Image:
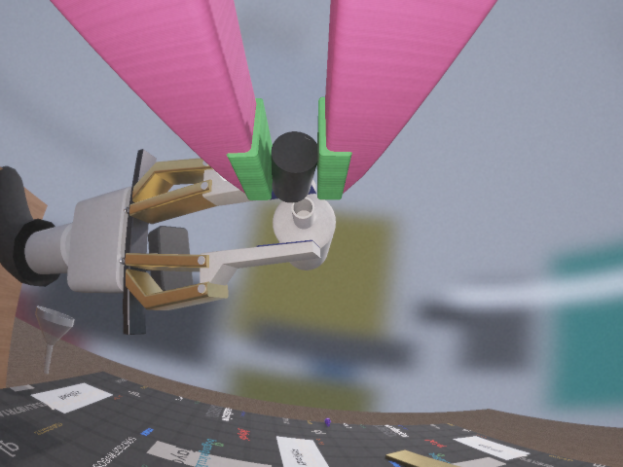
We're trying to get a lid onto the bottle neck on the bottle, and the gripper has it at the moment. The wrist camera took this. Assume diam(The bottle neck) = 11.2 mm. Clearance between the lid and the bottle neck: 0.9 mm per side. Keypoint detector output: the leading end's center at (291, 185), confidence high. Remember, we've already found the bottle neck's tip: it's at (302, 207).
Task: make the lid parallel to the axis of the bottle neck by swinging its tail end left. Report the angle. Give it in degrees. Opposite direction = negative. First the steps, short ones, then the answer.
Leading end at (291, 185)
20 mm back along its center line: (294, 161)
If it were straight, that would be at (287, 162)
The difference has a component of 6.6 px right
At about 2.92 px/mm, that's 6.6 / 2.92 = 2.3 mm
Its tail end leans asin(2.3 / 20) = 7° that way, so its leading end points left
Answer: 7
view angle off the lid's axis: 24 degrees
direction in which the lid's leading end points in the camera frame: [-0.11, 0.25, 0.96]
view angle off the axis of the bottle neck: 18 degrees
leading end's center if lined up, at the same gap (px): (301, 188)
